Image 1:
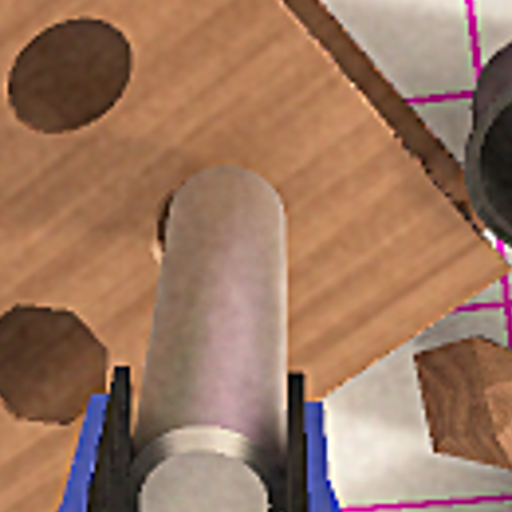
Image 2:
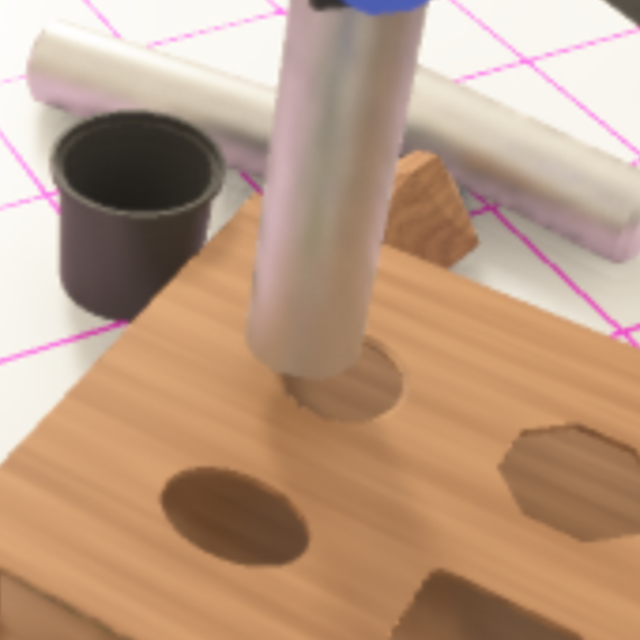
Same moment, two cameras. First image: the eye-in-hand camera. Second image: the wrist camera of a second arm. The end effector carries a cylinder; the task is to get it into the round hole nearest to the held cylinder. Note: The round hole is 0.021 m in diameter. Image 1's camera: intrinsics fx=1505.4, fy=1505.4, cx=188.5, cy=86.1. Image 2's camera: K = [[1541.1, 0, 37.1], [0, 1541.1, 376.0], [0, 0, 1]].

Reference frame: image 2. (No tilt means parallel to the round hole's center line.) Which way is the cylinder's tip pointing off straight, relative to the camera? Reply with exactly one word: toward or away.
toward
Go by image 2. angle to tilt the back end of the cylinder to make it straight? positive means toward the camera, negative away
+4°
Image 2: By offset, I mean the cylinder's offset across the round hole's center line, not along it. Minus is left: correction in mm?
7.7 mm
